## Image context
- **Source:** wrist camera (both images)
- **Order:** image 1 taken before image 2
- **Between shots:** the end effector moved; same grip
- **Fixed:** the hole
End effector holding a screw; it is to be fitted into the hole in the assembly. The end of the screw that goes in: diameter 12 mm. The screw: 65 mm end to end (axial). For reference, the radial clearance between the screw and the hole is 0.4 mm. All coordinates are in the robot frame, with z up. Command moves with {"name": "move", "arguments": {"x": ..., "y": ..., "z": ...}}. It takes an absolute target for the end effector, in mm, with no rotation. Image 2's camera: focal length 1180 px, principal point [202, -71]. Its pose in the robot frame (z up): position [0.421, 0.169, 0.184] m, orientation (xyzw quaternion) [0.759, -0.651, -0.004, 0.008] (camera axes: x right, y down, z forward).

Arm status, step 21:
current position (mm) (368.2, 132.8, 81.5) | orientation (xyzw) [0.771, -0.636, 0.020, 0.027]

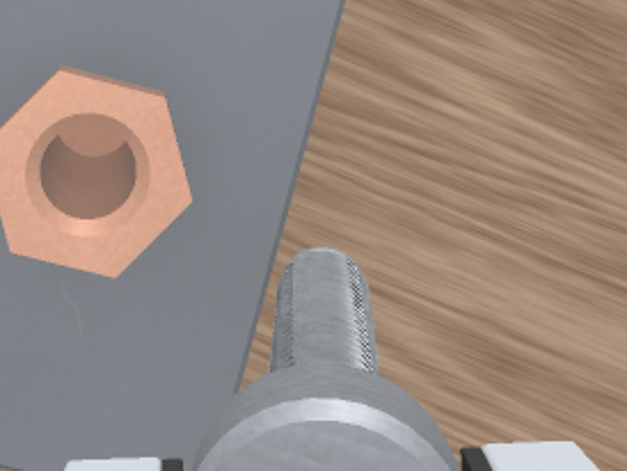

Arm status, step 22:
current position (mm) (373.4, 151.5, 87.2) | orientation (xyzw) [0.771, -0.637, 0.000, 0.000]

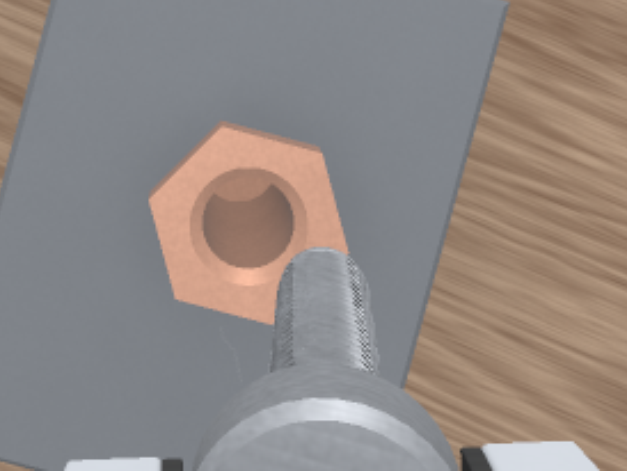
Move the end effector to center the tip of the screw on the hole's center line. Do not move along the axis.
{"name": "move", "arguments": {"x": 378.3, "y": 161.8, "z": 87.2}}

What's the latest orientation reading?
[0.771, -0.637, 0.000, 0.000]

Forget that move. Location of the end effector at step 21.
(368.2, 132.8, 81.5)
